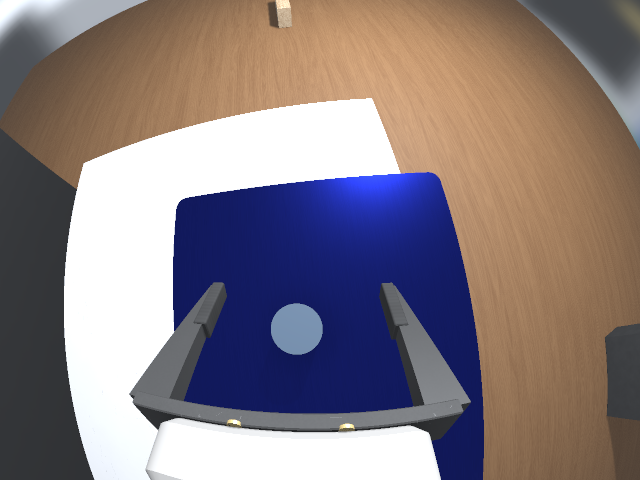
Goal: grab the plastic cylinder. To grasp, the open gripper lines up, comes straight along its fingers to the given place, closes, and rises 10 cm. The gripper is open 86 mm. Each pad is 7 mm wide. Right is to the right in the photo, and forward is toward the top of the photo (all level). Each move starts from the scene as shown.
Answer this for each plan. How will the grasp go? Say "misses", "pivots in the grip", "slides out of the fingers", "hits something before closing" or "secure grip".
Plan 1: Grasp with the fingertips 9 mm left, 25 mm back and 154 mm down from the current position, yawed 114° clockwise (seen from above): secure grip
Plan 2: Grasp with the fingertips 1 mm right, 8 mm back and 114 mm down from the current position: misses
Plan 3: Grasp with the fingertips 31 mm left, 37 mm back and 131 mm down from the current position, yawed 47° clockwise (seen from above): slides out of the fingers
